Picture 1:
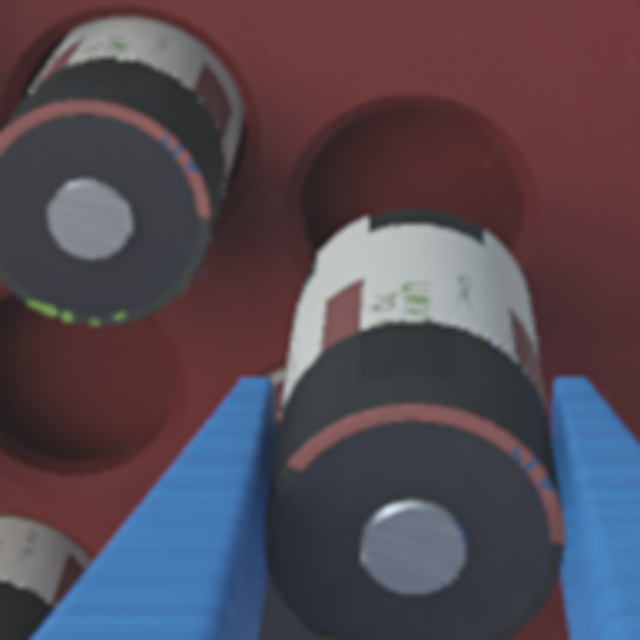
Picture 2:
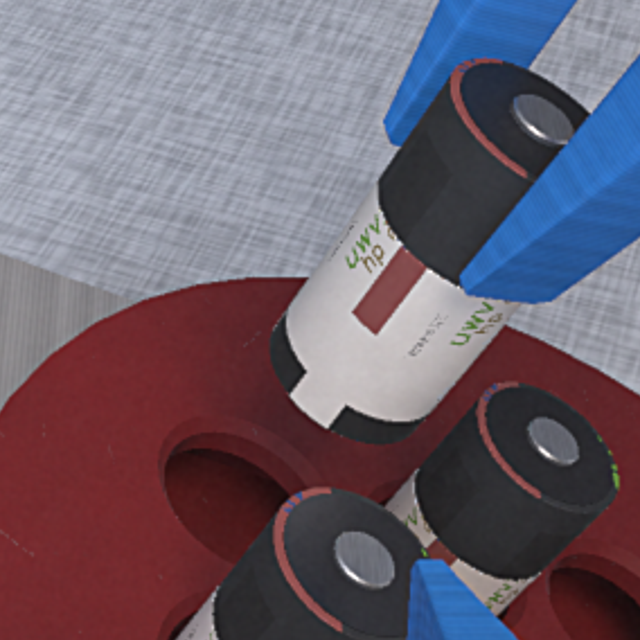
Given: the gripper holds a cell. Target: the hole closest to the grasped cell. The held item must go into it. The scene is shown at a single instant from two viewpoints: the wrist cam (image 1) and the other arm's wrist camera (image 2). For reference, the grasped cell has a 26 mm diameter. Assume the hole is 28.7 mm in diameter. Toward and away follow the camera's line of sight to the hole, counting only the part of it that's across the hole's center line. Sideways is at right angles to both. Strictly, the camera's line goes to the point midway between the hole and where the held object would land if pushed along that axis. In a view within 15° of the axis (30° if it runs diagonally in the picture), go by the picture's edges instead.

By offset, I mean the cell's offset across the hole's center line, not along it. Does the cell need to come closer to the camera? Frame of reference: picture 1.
Yes.
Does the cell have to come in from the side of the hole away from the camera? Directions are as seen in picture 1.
Yes
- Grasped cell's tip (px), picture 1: [413, 316]
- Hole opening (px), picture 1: [411, 218]
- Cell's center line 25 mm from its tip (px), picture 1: [413, 415]
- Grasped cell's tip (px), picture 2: [345, 377]
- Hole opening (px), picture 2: [249, 493]
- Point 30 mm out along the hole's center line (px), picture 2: [342, 371]
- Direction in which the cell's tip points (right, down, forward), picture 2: [-0.41, 0.59, 0.70]
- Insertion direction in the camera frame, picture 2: [-0.41, 0.59, 0.69]
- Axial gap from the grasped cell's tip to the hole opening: 29 mm
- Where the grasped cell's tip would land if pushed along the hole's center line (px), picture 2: [256, 493]
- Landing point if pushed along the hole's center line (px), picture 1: [412, 228]
